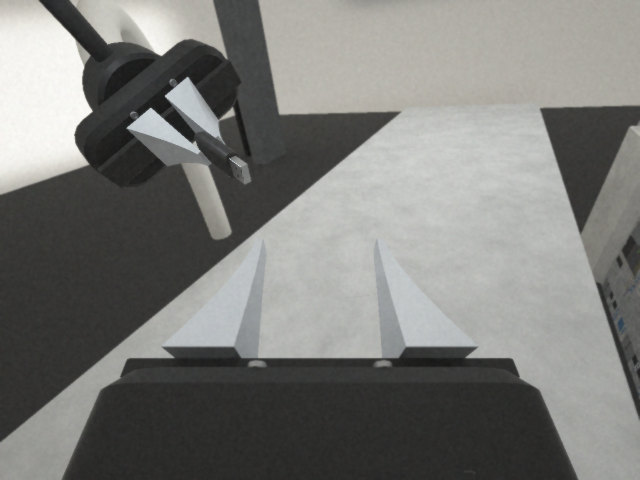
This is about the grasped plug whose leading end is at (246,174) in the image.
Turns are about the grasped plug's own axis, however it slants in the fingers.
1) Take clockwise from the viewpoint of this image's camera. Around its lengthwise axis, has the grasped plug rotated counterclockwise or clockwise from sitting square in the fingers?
clockwise
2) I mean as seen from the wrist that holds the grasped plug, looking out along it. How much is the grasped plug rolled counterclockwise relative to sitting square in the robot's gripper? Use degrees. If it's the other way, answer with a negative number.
+20
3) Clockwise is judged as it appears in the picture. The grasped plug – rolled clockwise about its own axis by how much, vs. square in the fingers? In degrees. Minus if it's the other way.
+20
